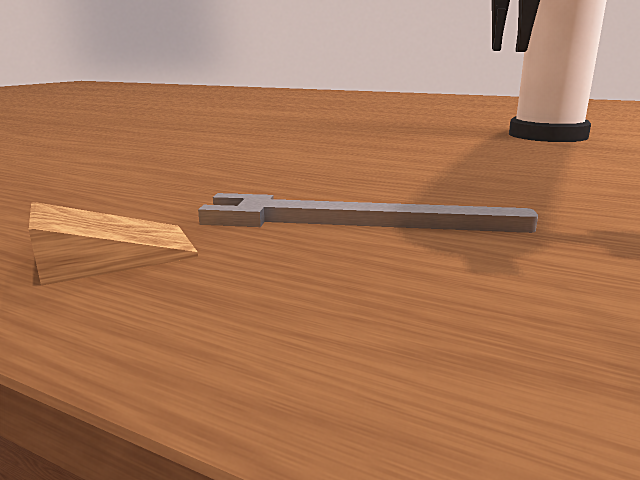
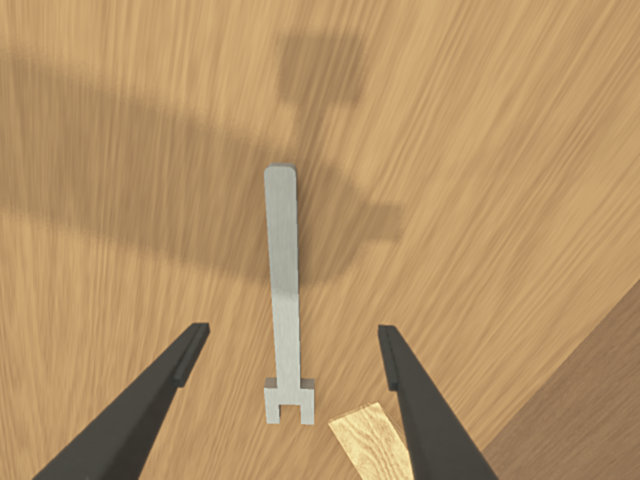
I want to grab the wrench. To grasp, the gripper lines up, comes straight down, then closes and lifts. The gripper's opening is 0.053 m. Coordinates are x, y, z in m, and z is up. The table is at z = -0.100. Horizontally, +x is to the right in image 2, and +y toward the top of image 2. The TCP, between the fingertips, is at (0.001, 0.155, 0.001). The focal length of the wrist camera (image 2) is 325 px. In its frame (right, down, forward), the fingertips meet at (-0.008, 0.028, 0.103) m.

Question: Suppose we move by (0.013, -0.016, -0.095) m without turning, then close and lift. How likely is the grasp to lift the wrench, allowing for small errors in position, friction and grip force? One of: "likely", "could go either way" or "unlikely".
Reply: unlikely

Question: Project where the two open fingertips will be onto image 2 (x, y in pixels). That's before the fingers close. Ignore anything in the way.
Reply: (286, 242) and (374, 243)

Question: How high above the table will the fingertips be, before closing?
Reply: 0.006 m
